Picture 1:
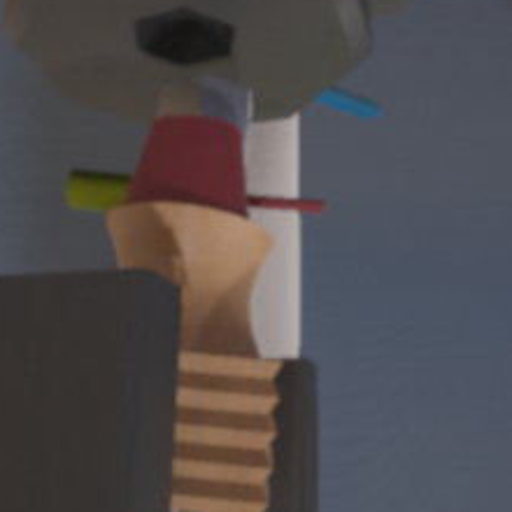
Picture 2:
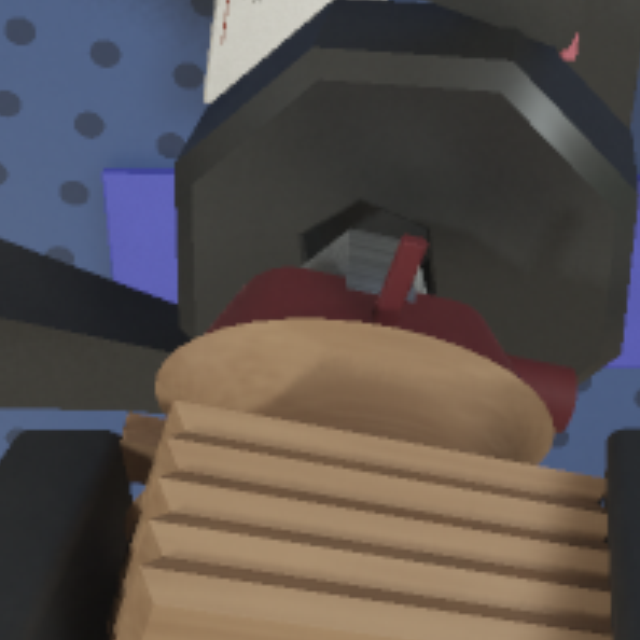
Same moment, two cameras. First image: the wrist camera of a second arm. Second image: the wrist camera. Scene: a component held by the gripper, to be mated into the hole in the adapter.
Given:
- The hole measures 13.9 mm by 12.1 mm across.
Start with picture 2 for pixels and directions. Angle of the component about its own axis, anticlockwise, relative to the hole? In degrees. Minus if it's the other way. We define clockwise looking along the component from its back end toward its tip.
+7
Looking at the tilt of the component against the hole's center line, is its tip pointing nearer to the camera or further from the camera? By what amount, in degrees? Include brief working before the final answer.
If it were straight, the component would be seen about 33° from end-on
It's seen about 39° from end-on
Its back end leans 39 - 33 = 6° further from the camera, so its tip points nearer to the camera
Answer: 6° nearer
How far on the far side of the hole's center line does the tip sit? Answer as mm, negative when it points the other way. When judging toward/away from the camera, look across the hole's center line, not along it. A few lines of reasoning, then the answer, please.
Picture 2: tip at (365,276), hole at (368,264)
Picture 1: tip at (208,91), hole at (183,41)
Let g be the gap along the axis, d the offset away from picture 2's camera, and s the offset to the right in picture 2
s ≈ 0.0 mm
In picture 2 it looks 1.1 mm out along the axis: 0.54 g + 0.84 d = 1.1
In picture 1 it looks 5.8 mm out along the axis: 0.84 g + 0.11 d + 0.53 s = 5.8
Solving: g = 7.4 mm, d = -3.4 mm
Answer: -3.4
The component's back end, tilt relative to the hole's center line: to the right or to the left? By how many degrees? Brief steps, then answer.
Tip at (365,276)
30 mm back along its center line: (357,538)
If it were straight, that would be at (308,503)
The difference has a component of 56.7 px to the right
At about 13.83 px/mm, that's 56.7 / 13.83 = 4.1 mm
Its back end leans asin(4.1 / 30) = 8° that way, so its tip points to the left
Answer: 8° right
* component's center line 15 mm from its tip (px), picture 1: (194,214)
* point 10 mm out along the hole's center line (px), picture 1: (178,112)
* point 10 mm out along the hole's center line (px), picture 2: (353,323)
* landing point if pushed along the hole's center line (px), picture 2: (375,235)
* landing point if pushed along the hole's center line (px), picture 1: (210,40)
